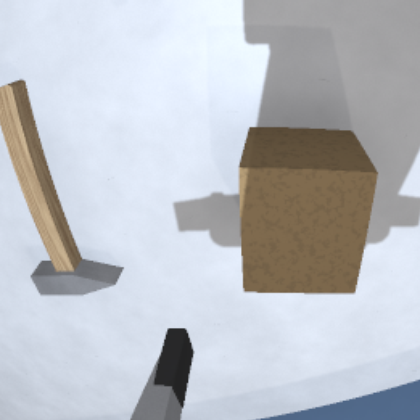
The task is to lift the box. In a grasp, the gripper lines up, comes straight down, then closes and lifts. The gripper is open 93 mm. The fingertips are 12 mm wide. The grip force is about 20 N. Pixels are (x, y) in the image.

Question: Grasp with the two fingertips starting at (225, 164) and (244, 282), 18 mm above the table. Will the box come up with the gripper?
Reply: No
